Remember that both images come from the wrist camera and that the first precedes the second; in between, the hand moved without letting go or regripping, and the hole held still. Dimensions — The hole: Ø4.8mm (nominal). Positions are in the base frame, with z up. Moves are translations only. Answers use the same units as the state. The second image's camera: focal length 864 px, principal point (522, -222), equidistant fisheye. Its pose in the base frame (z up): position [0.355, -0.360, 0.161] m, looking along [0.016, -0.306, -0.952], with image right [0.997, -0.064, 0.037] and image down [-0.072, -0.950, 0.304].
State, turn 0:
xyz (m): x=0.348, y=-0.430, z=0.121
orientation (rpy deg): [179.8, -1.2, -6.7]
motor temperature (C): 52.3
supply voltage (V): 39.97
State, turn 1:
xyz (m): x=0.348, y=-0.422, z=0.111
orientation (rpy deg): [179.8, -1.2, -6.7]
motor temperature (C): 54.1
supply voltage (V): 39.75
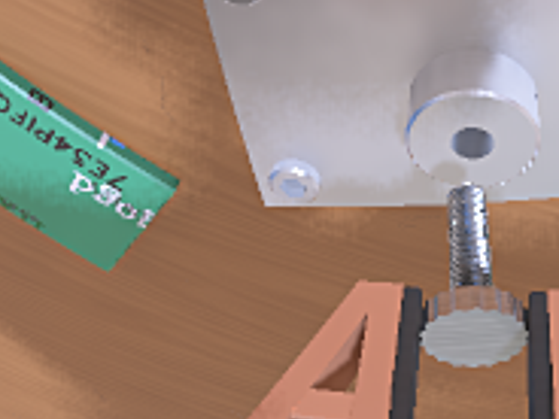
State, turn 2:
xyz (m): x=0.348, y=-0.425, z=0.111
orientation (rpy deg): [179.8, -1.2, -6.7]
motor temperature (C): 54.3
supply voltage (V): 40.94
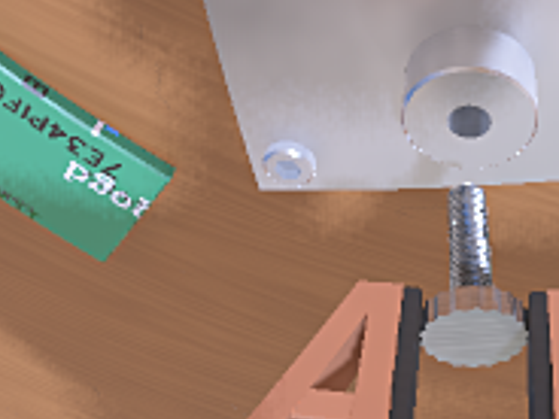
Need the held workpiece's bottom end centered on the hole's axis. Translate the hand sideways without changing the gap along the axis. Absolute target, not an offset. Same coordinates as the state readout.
x=0.348, y=-0.422, z=0.111
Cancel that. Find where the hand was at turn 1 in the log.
x=0.348, y=-0.422, z=0.111
